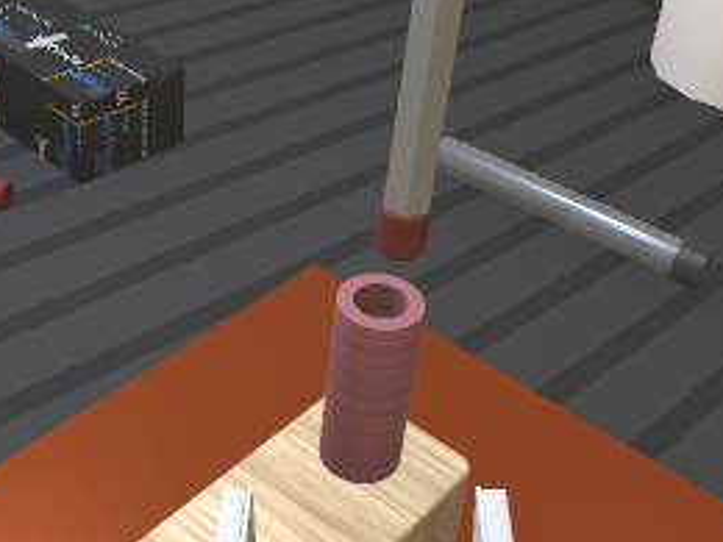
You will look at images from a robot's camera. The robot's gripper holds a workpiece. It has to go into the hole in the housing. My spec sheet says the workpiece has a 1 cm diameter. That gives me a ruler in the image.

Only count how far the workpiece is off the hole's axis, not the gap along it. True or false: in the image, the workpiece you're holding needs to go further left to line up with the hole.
True
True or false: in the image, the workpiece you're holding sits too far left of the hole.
False
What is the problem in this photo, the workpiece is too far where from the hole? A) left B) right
B
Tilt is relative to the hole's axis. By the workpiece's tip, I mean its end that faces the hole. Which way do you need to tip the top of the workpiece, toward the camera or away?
toward
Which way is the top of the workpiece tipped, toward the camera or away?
away
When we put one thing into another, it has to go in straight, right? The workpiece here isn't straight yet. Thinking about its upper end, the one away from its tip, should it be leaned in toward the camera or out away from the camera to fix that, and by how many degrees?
In toward the camera, 3 degrees.
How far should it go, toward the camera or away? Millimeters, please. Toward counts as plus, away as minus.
+2.2 mm
